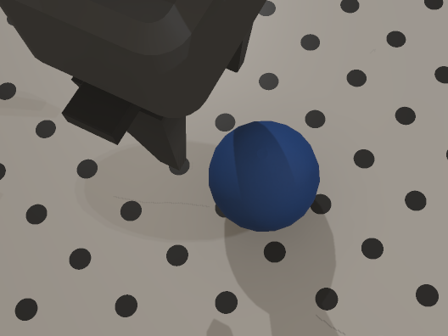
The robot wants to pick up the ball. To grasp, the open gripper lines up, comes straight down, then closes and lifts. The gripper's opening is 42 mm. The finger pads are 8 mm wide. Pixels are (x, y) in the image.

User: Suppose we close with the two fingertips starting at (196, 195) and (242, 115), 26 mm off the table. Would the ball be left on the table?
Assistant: Yes
